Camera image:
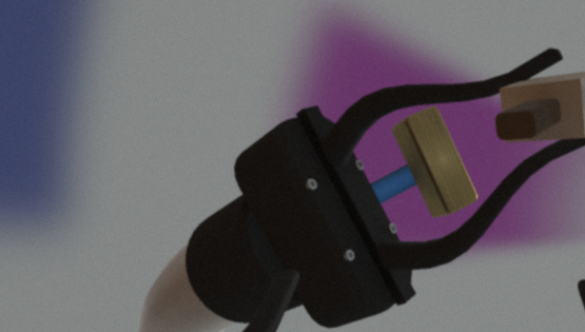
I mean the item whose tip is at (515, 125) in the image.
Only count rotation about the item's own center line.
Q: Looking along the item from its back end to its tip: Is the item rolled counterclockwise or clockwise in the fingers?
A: counterclockwise
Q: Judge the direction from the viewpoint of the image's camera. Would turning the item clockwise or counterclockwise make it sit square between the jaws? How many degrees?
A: counterclockwise, 21 degrees
